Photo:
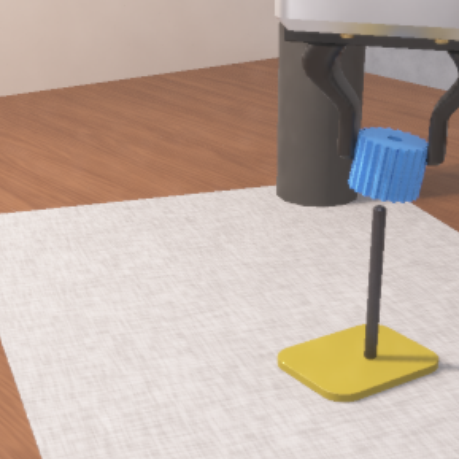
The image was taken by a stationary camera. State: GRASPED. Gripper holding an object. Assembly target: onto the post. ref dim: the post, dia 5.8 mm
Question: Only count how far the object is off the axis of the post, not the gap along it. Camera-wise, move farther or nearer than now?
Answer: Farther
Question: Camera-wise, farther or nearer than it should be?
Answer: Nearer
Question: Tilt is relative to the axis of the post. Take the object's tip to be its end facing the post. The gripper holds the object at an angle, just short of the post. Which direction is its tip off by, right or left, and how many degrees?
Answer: Left, 9 degrees
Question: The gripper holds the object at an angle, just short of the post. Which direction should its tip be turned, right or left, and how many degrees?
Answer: Right, 9 degrees
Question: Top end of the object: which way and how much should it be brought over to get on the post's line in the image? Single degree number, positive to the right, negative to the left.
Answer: -9°
